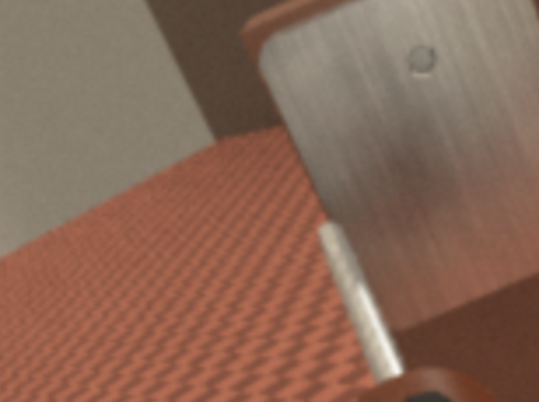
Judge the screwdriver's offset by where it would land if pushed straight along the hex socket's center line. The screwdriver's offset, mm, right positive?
-16 mm
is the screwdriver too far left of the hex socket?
yes
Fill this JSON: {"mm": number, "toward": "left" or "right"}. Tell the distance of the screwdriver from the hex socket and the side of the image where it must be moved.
{"mm": 16, "toward": "right"}
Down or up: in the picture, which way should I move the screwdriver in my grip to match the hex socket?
up
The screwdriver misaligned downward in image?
Yes
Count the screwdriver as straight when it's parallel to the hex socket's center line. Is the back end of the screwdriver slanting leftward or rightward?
It slants rightward.
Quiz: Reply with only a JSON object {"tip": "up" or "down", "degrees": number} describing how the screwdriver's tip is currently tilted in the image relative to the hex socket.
{"tip": "up", "degrees": 7}
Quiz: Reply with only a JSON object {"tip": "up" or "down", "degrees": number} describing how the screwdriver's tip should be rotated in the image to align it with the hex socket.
{"tip": "down", "degrees": 7}
